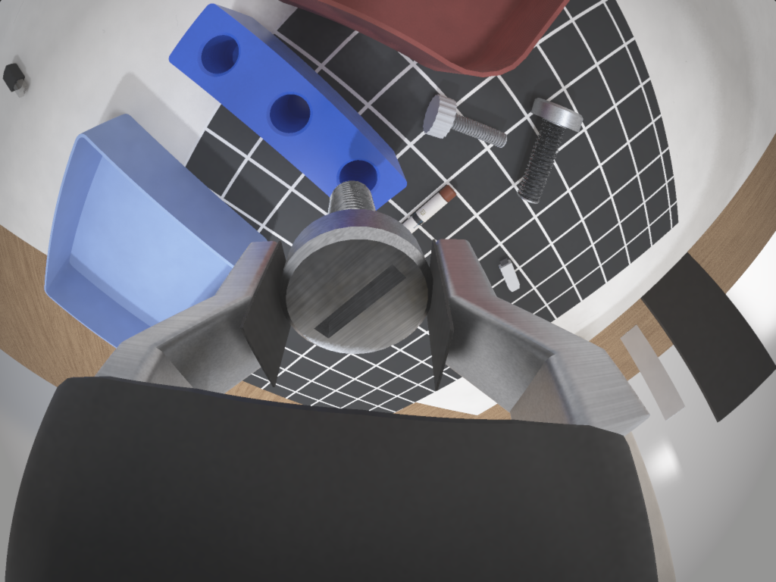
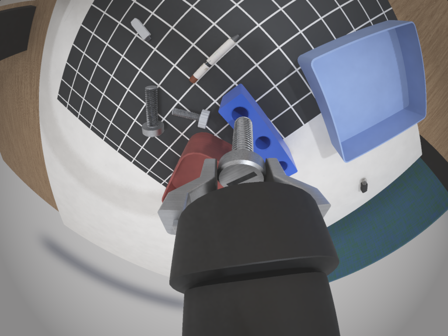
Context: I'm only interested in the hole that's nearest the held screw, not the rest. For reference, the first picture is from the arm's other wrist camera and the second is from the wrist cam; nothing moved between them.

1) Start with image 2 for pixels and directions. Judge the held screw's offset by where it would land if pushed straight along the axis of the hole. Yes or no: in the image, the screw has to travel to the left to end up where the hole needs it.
Yes
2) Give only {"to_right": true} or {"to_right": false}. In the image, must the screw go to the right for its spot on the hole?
{"to_right": false}
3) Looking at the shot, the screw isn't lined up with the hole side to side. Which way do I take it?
Left
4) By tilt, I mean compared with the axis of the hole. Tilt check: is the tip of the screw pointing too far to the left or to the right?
right
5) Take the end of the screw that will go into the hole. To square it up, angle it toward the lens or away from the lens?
Away from the lens
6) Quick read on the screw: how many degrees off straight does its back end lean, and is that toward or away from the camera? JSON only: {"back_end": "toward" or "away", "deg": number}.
{"back_end": "away", "deg": 7}
